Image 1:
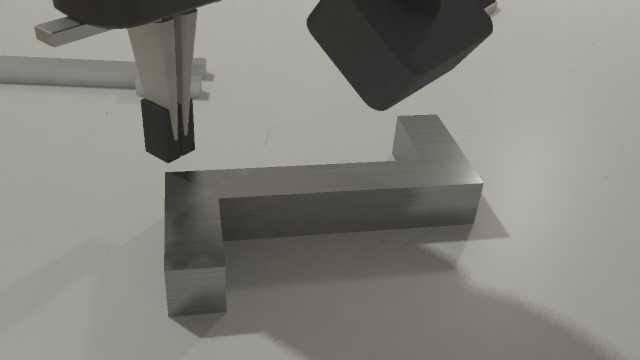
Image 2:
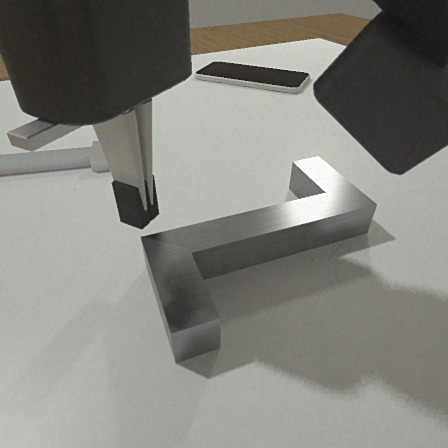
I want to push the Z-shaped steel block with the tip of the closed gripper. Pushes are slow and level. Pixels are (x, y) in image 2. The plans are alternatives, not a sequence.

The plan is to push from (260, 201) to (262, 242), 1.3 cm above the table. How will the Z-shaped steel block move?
It slides along with almost no turn.

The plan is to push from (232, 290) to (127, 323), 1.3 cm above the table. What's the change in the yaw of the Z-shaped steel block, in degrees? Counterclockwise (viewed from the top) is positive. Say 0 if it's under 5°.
-13

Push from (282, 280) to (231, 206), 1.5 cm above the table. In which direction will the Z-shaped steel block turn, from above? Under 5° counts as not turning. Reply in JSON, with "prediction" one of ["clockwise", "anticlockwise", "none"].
{"prediction": "clockwise"}

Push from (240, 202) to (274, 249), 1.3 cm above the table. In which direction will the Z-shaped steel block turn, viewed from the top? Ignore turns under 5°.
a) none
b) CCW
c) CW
a

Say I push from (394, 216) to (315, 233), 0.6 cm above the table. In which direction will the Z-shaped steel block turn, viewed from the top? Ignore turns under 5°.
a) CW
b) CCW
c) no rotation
c

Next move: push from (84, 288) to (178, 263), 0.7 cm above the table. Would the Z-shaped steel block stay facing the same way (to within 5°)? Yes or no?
Yes

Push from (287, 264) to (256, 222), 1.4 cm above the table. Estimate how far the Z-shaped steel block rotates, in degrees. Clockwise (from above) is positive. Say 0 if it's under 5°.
0

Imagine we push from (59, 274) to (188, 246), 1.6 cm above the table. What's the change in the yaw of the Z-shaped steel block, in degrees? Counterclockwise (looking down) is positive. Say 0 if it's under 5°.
0

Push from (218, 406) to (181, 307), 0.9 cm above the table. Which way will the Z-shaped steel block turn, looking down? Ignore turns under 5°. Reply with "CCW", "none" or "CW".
CW

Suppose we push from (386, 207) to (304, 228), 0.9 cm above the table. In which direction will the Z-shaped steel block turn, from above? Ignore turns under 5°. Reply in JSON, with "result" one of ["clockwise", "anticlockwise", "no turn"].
{"result": "no turn"}
